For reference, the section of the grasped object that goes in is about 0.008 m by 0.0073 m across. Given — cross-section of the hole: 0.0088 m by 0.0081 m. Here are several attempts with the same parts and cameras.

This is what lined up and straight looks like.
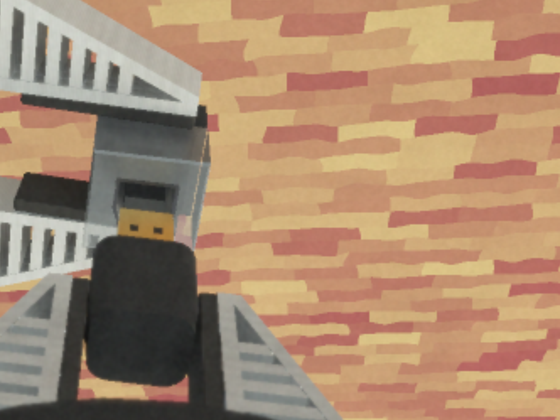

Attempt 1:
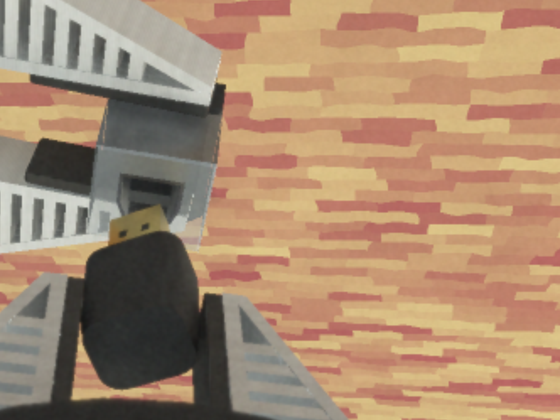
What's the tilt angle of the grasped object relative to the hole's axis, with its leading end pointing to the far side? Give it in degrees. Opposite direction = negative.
10

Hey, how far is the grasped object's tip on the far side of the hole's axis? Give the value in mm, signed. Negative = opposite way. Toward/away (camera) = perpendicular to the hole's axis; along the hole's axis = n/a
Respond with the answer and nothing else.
2

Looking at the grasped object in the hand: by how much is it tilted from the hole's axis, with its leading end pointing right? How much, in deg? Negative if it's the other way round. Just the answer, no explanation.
-4

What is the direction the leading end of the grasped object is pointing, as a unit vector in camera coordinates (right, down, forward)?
[0.07, -0.58, 0.81]

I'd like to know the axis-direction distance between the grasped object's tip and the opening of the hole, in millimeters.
5

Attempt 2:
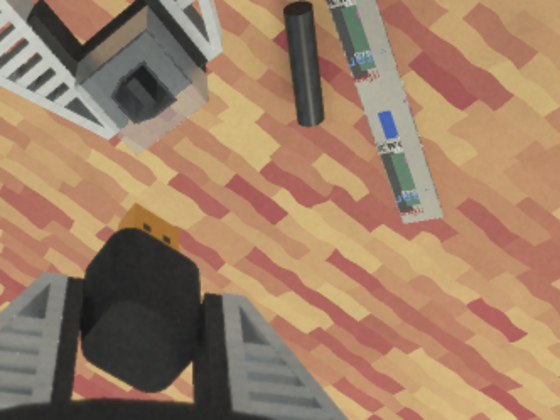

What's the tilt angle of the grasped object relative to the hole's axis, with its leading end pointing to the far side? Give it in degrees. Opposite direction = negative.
0

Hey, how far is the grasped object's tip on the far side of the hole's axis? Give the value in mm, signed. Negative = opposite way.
3

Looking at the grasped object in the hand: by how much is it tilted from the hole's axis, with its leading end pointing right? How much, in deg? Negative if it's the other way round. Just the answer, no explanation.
0

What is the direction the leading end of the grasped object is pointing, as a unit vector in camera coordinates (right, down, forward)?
[0.07, -0.58, 0.81]

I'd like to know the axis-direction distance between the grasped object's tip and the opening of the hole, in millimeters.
45

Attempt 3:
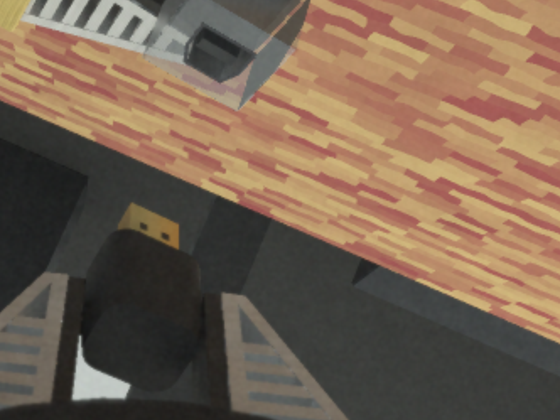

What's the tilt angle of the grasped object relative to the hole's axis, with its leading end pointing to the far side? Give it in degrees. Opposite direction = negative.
27

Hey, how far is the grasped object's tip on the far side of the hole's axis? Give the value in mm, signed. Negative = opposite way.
11

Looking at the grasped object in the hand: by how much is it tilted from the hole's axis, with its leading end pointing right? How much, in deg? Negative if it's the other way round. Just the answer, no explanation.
-9

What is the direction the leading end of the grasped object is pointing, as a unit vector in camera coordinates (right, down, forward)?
[0.07, -0.58, 0.81]

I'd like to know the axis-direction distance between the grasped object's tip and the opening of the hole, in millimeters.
28
